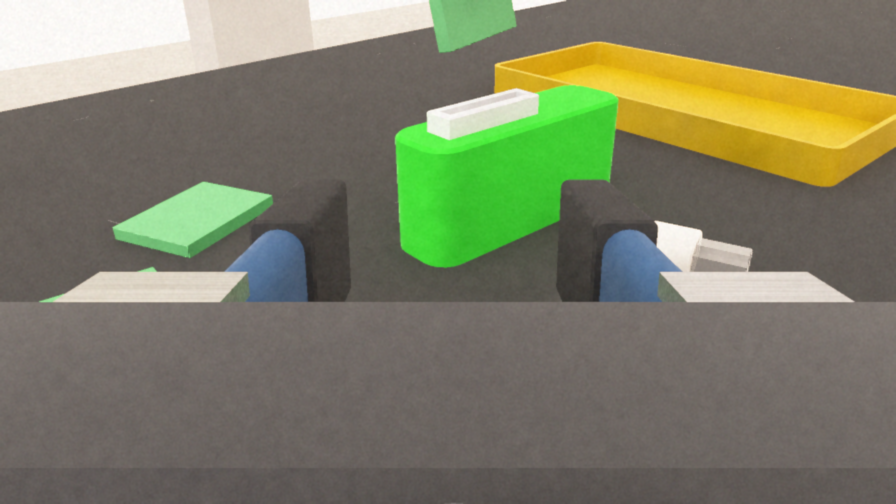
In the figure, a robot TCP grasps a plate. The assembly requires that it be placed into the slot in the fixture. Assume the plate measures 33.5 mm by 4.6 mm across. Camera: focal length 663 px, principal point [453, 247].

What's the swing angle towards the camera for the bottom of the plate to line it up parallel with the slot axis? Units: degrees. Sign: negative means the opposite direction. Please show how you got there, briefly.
Bottom at [479, 39]
10 mm back along its center line: [473, 4]
If it were straight, that would be at [480, 4]
The difference has a component of 0.3 px away from the camera
At about 0.52 px/mm, that's 0.3 / 0.52 = 0.6 mm
Its back end leans asin(0.6 / 10) = 3° that way, so its bottom points towards the camera
=> -3

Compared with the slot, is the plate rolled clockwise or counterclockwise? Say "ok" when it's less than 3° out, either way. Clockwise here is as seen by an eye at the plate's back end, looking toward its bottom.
counterclockwise

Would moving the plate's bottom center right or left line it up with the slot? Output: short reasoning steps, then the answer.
Bottom at [479, 39], slot at [485, 102]
Gap along the axis ≈ 20.0 mm
Pushed straight in, it lands at [479, 103]
Its miss has a component of 6.0 px left
Scale that way ≈ 3.13 px/mm
Offset = 6.0 / 3.13 = 1.9 mm
=> right

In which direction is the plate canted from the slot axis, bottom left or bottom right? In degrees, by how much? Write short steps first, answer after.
Bottom at [479, 39]
10 mm back along its center line: [473, 4]
If it were straight, that would be at [480, 4]
The difference has a component of 6.7 px left
At about 3.36 px/mm, that's 6.7 / 3.36 = 2.0 mm
Its back end leans asin(2.0 / 10) = 12° that way, so its bottom points right
=> right, 12°
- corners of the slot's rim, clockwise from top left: [439, 111], [516, 91], [527, 94], [450, 115]
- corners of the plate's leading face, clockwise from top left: [439, 53], [504, 27], [516, 26], [451, 51]
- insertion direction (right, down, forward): [0.01, 0.88, 0.48]
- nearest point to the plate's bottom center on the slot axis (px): [486, 38]
